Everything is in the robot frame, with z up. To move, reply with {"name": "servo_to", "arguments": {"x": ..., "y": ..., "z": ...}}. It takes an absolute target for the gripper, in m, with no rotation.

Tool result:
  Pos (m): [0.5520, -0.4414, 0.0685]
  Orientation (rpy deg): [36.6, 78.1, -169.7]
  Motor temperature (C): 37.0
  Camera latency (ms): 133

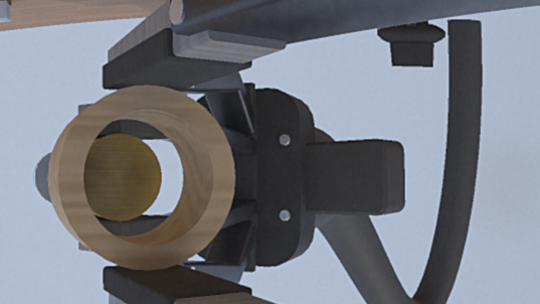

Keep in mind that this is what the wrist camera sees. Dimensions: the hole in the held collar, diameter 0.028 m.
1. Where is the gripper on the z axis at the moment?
0.0685
